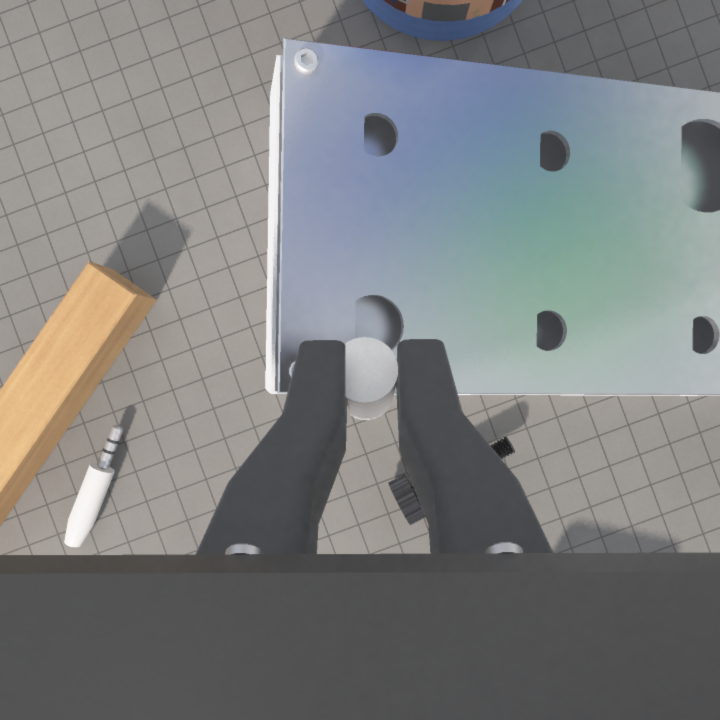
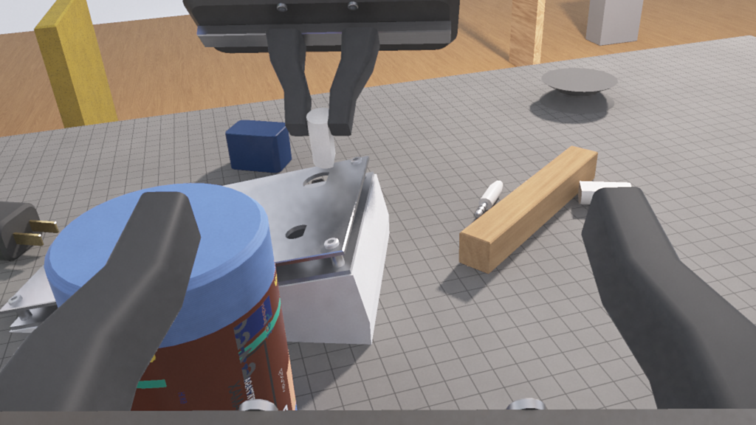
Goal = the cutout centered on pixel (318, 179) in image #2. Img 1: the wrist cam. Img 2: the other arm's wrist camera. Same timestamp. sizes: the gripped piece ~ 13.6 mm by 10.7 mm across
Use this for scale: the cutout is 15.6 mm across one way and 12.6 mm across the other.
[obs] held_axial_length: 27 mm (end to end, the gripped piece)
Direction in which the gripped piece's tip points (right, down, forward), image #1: [0.02, 0.23, 0.97]

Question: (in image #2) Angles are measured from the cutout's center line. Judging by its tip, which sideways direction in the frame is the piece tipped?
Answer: Left

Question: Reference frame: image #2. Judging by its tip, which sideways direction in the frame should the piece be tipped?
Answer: Right
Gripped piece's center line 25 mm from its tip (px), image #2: [321, 119]
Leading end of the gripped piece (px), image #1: [366, 392]
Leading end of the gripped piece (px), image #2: [326, 160]

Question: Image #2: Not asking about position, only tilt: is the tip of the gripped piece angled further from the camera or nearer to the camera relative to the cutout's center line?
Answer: Further

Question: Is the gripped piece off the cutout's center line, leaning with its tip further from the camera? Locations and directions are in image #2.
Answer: Yes
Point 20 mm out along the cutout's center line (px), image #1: [395, 321]
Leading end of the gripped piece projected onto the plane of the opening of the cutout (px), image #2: [328, 164]
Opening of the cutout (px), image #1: [374, 325]
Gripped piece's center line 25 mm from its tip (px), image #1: [364, 371]

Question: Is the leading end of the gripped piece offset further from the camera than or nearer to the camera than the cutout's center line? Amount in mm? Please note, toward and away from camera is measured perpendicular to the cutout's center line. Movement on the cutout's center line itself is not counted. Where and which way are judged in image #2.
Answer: Further, 15.1 mm

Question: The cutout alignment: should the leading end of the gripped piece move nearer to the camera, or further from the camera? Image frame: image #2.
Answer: Nearer
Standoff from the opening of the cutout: 2.3 mm
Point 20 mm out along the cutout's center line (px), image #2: [305, 143]
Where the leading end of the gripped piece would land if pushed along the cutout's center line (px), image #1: [364, 391]

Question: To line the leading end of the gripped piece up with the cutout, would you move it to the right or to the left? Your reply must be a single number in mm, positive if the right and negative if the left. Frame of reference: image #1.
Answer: +2.5

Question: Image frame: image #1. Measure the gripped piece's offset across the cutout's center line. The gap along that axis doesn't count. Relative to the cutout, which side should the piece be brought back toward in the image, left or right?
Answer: Right
